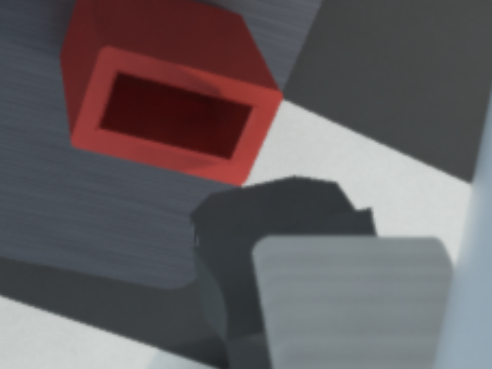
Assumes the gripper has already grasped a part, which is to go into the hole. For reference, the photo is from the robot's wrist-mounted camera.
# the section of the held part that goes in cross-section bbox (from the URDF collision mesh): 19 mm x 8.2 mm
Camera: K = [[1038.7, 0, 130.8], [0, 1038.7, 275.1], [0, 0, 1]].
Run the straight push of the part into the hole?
Not yet. Tilt the part's back end 2° left and 6° farther from the camera, pivoting on its leading end. Twist it 28° clockwise, as seen from its back end. Shift the part 6.0 mm left and 11.5 mm closer to the camera. Then push it straight in.
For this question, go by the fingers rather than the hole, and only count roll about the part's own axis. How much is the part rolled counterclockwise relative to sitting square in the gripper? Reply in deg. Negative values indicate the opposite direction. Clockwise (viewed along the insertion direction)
10
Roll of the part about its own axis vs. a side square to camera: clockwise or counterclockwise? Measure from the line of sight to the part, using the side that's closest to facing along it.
Clockwise
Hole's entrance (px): (176, 119)
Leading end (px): (254, 201)
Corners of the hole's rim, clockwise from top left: (118, 73), (254, 108), (231, 162), (99, 130)
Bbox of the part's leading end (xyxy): [209, 175, 298, 226]
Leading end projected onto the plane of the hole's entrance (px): (243, 172)
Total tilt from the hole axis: 6°
